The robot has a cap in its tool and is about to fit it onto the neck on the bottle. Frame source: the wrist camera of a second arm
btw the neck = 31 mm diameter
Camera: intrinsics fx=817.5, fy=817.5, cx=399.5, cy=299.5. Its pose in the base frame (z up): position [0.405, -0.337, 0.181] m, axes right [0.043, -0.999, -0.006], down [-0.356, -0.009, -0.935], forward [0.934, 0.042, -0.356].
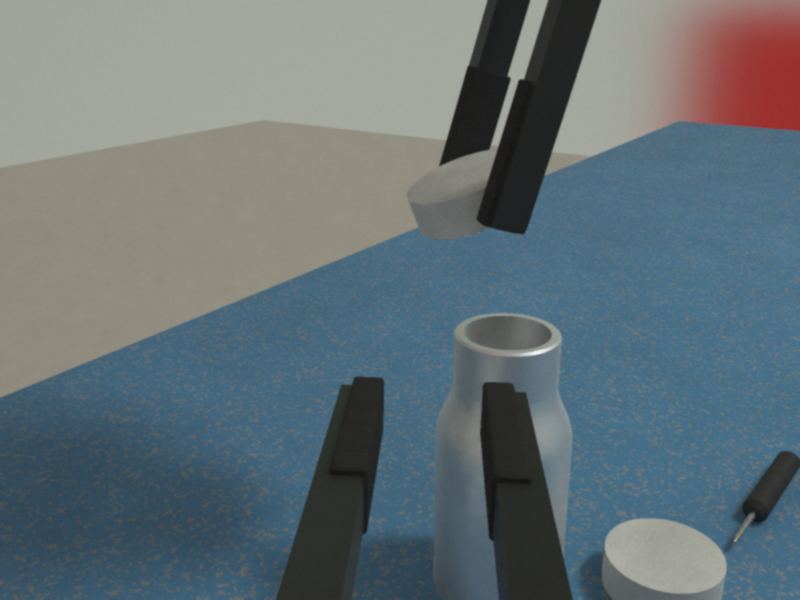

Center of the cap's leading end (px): (475, 210)
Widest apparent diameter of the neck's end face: 103 px
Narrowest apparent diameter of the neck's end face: 40 px
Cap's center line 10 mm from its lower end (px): (465, 181)
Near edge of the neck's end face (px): (507, 353)
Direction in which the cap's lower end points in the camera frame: [0.35, 0.84, 0.41]
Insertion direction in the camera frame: [0.01, 0.93, 0.36]
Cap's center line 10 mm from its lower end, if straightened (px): (476, 179)
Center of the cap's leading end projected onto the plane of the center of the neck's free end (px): (473, 295)
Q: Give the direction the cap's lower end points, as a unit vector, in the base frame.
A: [0.10, -0.34, -0.93]
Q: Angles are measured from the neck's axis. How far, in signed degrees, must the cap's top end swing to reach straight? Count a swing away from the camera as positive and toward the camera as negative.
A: +7.6°
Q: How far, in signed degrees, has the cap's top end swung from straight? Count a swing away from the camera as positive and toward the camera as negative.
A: -7.6°
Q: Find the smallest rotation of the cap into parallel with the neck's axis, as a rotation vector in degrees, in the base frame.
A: [20, 6, 0]
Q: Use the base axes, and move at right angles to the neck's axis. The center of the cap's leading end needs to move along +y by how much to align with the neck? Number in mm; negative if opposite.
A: -8.6
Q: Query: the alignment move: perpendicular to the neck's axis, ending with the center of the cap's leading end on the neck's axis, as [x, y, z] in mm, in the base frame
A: [-30.3, -8.6, 0.0]
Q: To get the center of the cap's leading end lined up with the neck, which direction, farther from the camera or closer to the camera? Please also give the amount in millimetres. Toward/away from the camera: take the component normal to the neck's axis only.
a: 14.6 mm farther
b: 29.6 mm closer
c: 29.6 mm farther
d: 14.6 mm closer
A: b
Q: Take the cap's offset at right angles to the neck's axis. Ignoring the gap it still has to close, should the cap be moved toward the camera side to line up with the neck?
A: Yes
